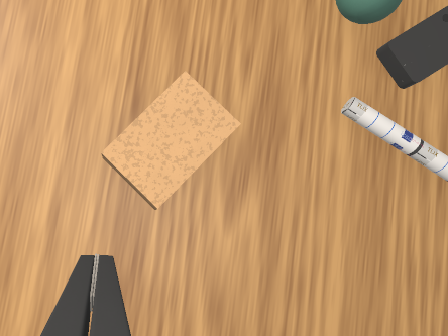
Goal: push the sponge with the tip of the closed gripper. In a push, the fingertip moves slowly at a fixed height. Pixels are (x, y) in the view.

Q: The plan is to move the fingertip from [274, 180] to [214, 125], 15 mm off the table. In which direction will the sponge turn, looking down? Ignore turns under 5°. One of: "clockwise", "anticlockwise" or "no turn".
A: anticlockwise
